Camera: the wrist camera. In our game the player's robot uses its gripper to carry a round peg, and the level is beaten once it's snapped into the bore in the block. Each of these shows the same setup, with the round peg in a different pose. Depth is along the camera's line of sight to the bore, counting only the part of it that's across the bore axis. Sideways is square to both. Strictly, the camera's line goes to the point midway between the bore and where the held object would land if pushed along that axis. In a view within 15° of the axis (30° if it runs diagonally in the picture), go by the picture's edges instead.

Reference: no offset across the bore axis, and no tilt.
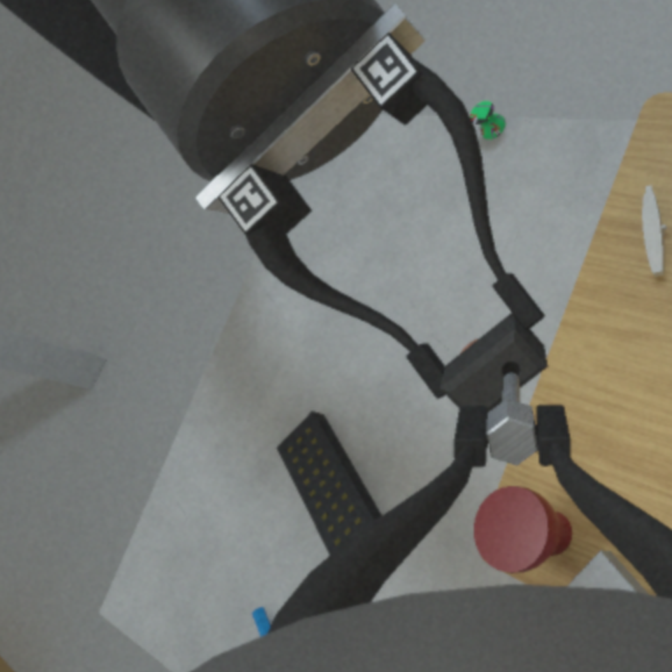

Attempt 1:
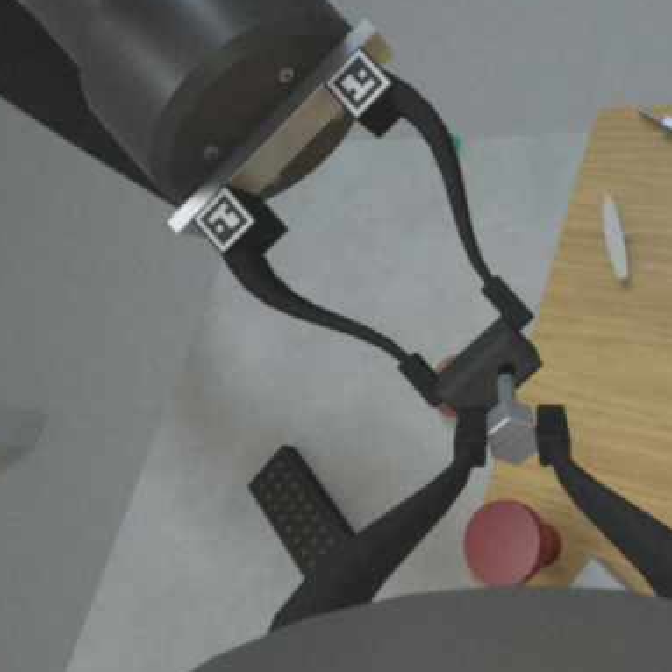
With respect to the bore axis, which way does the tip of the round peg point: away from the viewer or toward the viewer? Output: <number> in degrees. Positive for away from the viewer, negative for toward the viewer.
-1.5
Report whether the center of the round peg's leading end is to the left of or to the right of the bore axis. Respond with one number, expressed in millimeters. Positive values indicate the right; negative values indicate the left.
-1.3
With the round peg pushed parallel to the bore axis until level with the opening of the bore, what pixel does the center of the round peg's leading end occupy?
(503, 372)

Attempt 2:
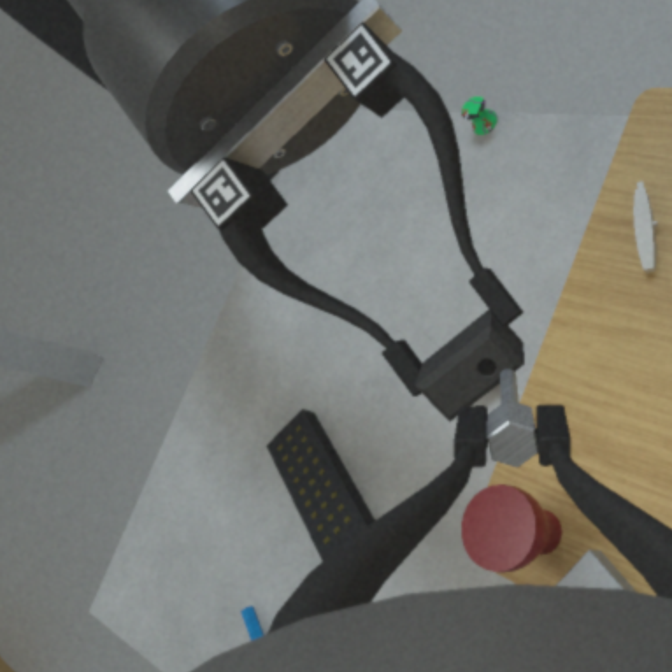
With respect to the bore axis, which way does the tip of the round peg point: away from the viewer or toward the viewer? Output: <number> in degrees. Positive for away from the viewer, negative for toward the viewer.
-3.0
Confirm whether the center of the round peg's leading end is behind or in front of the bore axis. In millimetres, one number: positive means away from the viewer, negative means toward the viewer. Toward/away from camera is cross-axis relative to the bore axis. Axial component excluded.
+0.6
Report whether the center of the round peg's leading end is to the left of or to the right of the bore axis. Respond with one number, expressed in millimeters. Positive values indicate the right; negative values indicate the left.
+6.3
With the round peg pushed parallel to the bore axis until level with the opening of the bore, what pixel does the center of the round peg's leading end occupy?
(508, 370)

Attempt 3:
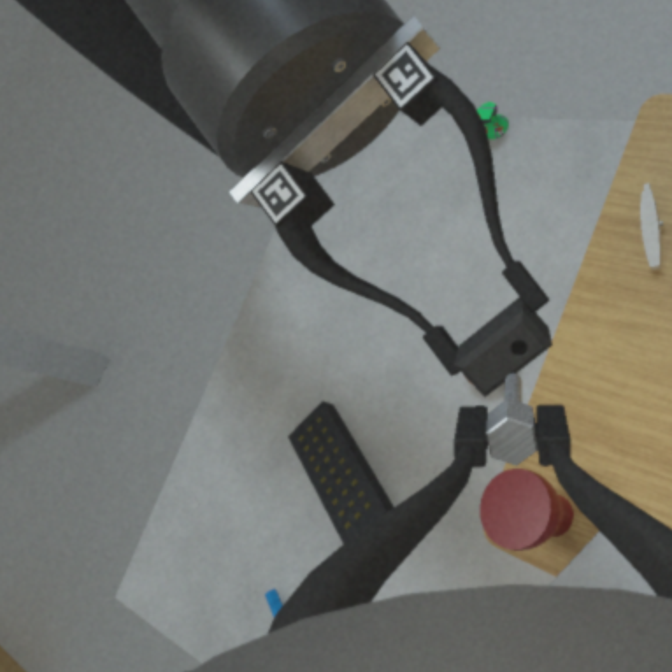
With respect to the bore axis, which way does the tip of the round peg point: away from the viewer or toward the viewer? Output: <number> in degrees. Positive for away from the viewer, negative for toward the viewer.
+0.2
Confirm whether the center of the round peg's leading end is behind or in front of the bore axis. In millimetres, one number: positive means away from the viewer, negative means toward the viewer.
-0.4
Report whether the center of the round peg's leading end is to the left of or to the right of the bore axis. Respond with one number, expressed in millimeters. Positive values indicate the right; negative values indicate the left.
-2.2
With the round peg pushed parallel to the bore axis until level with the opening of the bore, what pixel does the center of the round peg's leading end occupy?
(512, 347)

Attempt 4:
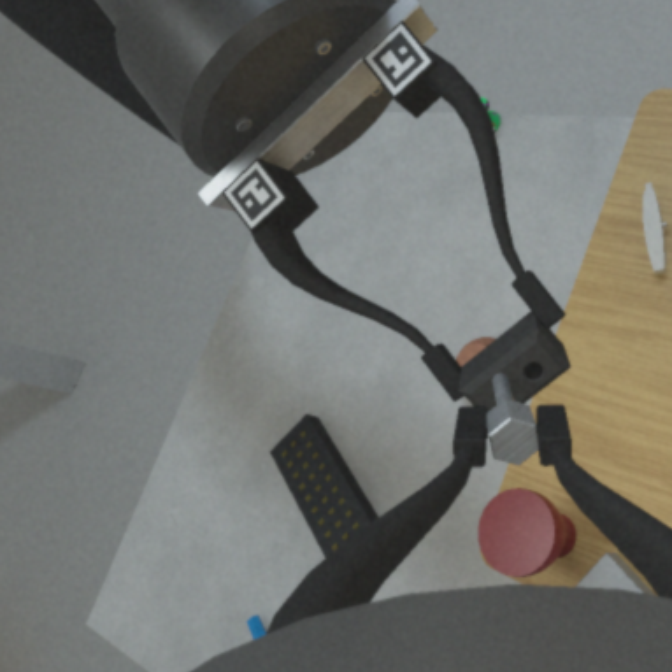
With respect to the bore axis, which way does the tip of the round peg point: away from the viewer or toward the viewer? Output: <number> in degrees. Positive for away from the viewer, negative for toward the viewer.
-0.5
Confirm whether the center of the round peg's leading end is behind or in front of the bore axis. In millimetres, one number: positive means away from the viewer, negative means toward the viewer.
+1.3
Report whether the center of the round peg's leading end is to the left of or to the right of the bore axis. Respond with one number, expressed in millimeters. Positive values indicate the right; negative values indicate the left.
-10.0
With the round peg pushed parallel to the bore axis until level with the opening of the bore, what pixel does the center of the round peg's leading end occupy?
(500, 379)

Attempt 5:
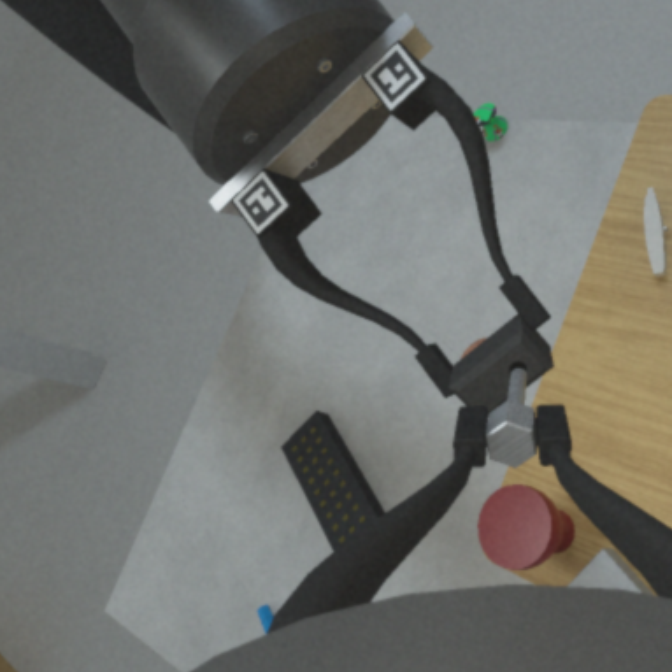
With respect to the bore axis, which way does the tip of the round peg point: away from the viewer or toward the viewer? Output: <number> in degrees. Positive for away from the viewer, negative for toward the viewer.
-3.5
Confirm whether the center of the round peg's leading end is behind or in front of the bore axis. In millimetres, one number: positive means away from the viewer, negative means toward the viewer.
-3.2
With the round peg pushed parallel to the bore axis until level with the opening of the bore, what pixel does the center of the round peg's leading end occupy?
(518, 361)

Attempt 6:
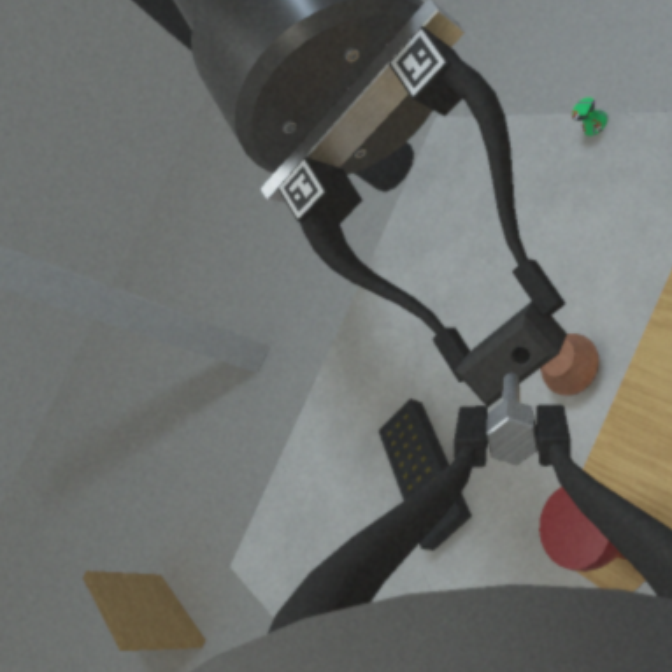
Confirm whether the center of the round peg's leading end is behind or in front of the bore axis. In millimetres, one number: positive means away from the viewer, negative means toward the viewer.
+4.5
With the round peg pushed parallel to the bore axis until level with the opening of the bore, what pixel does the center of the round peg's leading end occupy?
(517, 369)

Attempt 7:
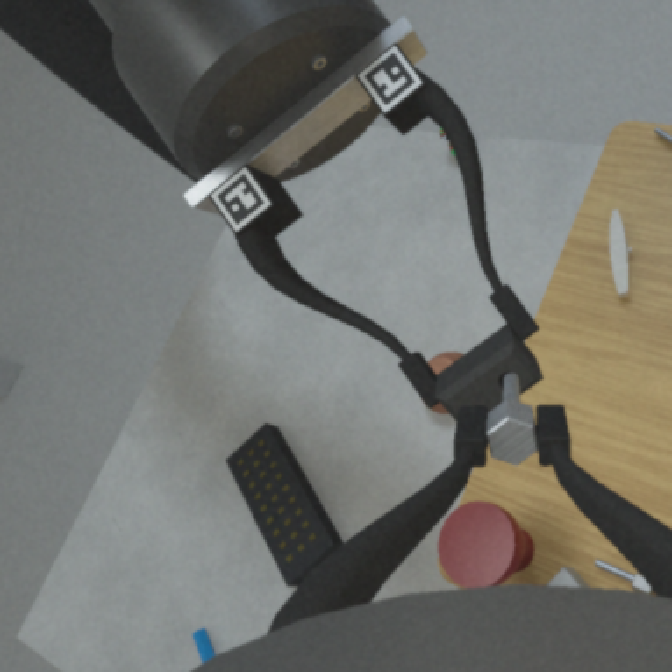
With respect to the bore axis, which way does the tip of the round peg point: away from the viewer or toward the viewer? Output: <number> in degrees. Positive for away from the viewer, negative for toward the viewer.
-0.7
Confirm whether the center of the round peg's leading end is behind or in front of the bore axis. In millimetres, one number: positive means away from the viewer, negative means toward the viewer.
-3.4
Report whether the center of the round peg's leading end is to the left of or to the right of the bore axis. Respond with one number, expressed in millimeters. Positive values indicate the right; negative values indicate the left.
+1.0
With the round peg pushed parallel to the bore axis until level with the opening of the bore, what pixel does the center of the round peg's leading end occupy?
(509, 370)
